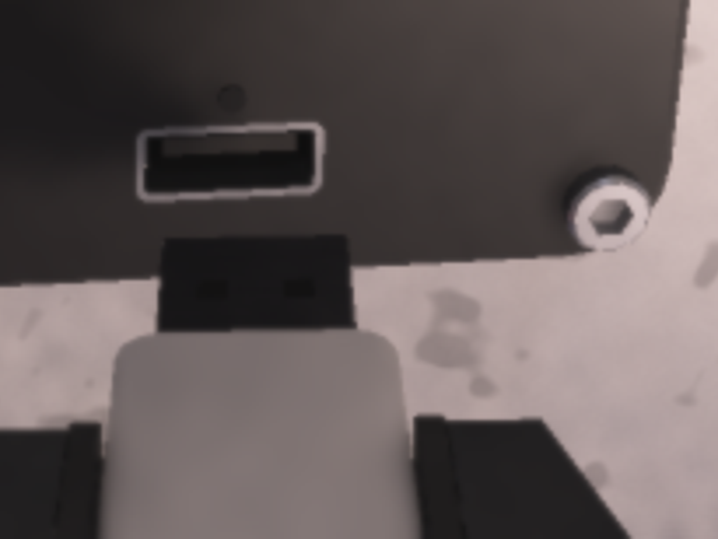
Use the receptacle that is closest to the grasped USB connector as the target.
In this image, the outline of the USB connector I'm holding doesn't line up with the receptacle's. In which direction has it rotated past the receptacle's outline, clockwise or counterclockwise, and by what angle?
Counterclockwise, 2°.
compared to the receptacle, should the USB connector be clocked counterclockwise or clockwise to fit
clockwise
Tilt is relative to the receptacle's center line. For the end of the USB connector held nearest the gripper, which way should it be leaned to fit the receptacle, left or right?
right
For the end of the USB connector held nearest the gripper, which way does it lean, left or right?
left
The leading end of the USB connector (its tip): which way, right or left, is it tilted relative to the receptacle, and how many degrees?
Right, 6°
